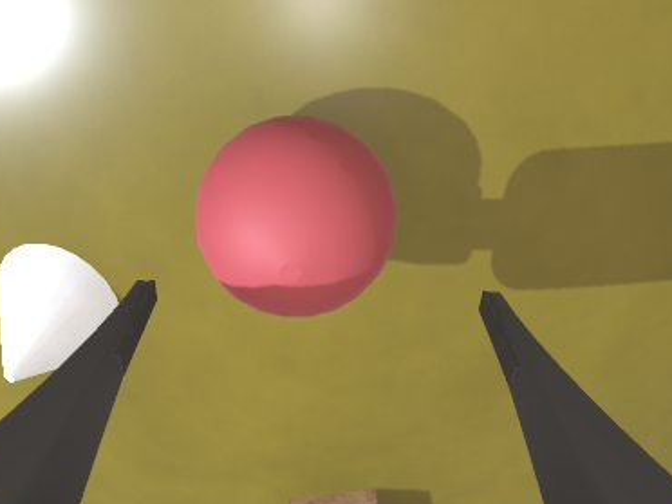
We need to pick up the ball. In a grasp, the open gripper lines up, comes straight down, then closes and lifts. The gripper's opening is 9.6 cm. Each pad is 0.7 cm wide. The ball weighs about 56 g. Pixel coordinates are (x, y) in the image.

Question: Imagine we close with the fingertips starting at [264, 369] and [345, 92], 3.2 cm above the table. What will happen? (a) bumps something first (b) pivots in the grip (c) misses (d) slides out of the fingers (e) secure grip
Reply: e
